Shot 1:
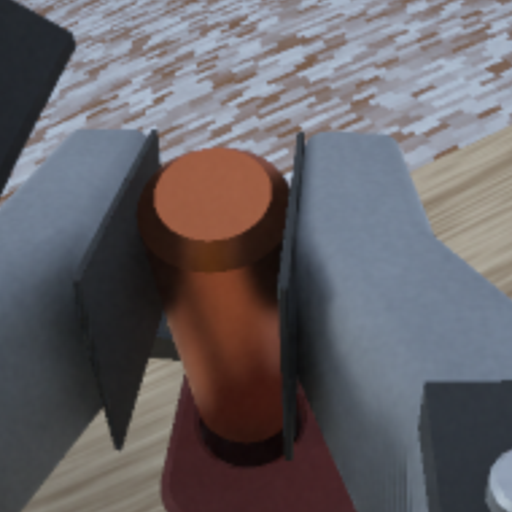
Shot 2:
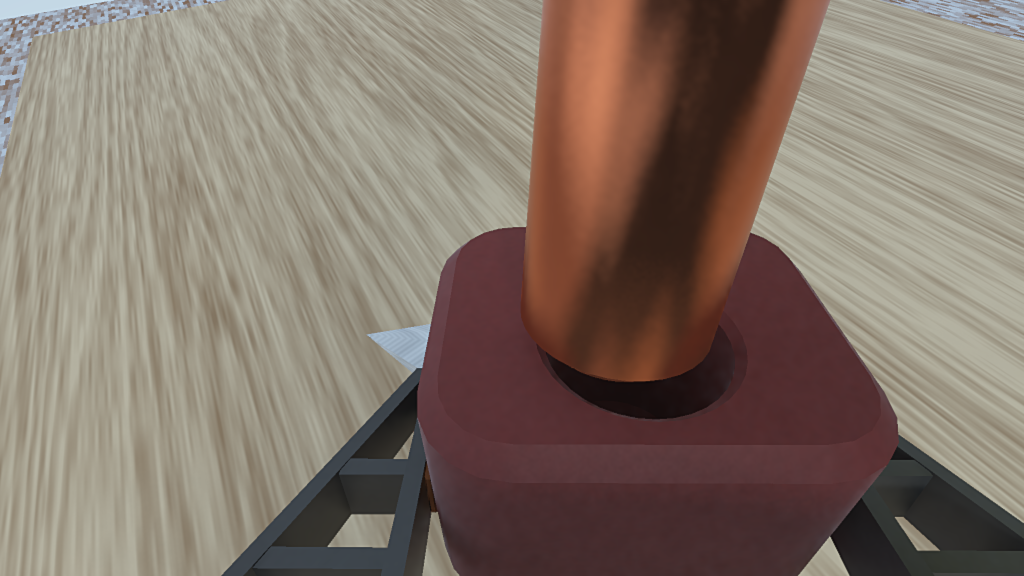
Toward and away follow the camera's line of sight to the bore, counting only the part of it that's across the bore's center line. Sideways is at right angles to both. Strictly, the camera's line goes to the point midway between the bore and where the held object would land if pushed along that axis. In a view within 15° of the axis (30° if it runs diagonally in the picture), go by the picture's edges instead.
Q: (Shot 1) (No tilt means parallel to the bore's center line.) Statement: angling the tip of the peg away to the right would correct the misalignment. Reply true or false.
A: true

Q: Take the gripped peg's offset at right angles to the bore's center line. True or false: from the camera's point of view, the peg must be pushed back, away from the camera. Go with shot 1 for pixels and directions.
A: False

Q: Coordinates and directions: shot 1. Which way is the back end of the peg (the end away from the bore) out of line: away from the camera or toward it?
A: Toward it
